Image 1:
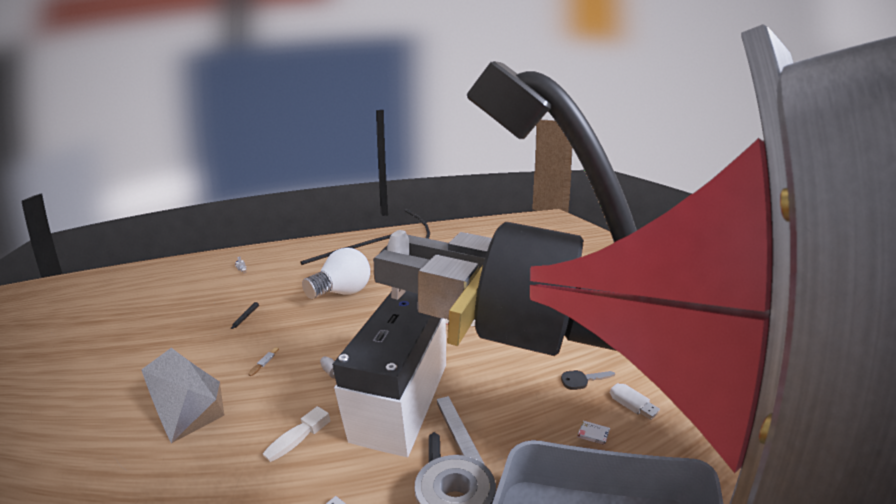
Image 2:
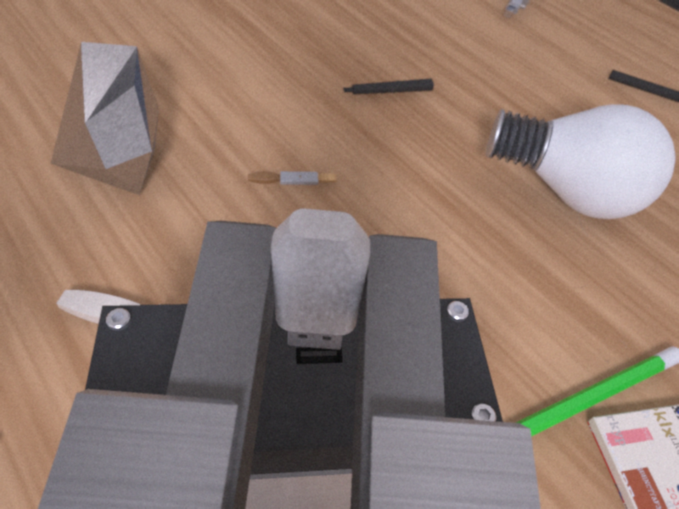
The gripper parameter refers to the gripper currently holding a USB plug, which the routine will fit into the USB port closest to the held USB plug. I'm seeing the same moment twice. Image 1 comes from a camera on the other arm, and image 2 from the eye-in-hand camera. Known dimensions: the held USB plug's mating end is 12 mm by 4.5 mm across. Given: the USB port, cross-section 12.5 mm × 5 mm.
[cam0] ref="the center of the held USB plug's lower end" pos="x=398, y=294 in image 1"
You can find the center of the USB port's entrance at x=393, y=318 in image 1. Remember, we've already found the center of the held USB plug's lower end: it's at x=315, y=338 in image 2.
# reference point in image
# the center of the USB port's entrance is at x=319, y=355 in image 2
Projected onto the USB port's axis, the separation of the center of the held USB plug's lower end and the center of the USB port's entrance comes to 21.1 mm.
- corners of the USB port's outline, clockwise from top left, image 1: x=393, y=313, x=399, y=314, x=393, y=323, x=386, y=322
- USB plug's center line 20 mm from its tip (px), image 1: x=398, y=268
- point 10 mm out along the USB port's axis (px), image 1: x=392, y=306
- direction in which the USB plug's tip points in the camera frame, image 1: [-0.05, 0.91, 0.41]
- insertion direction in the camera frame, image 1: [0.01, 0.93, 0.36]
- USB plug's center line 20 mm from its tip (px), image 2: x=317, y=296
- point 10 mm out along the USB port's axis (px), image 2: x=321, y=336
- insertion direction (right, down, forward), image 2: [-0.09, 0.61, 0.79]
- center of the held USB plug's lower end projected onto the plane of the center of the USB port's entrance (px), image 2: x=310, y=378
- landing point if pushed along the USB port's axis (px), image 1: x=400, y=321
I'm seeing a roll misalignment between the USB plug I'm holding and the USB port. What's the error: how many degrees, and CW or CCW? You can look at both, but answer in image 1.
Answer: 8° CW
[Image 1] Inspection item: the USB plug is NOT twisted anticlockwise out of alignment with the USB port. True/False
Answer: True
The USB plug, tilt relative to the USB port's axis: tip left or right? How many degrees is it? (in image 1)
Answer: 3 degrees left
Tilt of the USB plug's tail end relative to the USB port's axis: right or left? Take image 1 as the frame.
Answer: right
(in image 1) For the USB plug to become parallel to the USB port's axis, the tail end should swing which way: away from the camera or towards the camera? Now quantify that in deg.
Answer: 3 degrees away
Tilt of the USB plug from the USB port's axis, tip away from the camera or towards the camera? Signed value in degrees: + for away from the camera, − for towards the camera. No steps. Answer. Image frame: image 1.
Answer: 3
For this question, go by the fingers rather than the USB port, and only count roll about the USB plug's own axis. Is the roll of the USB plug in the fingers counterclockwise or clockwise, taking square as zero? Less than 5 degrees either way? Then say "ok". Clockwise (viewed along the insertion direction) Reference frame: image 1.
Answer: ok
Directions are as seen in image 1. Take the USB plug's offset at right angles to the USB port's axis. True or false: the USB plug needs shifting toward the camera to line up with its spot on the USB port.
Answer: False
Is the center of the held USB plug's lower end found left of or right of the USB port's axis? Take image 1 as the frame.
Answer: right
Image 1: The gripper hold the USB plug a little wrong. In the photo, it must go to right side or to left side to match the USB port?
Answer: Left side
